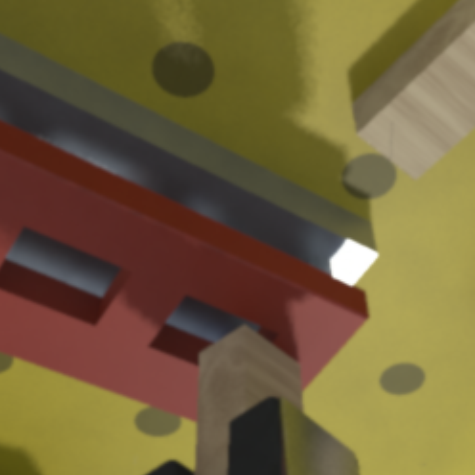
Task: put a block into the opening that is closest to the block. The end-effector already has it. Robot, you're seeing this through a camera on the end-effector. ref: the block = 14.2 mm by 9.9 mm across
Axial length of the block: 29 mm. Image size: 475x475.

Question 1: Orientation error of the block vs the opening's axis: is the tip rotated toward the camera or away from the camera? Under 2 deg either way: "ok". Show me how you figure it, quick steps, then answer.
If it were straight, the block would be seen about 46° from end-on
It's seen about 50° from end-on
Its back end leans 50 - 46 = 4° away from the camera, so its tip points toward the camera
Final answer: toward

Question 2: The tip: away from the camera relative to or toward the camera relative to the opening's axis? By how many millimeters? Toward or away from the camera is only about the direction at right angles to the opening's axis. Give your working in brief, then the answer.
Tip at (250, 358), opening at (213, 340)
Gap along the axis ≈ 0.8 mm
Pushed straight in, it lands at (250, 355)
Its miss has a component of 14.5 px away from the camera
Scale that way ≈ 4.28 px/mm
Offset = 14.5 / 4.28 = 3.4 mm
Final answer: away, 3.4 mm

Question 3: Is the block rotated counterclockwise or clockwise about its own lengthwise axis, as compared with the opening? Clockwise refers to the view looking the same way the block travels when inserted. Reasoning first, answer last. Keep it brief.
Across its tip, its midline runs from (228, 371) to (273, 344)
Matched to the opening, that would run from (235, 375) to (266, 340)
So it's rolled about 17° clockwise
Final answer: clockwise

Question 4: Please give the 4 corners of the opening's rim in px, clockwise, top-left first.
(186, 294), (279, 333), (238, 382), (147, 346)

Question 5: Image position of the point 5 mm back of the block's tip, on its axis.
(251, 381)

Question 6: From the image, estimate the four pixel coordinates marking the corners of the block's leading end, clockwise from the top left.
(199, 352), (244, 323), (300, 364), (256, 390)

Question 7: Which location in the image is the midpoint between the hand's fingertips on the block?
(246, 471)

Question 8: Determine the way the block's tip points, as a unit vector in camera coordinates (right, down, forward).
[-0.11, -0.63, 0.77]

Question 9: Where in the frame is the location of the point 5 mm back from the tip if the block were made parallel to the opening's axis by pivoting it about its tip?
(250, 380)

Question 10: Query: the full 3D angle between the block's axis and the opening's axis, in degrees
4 deg
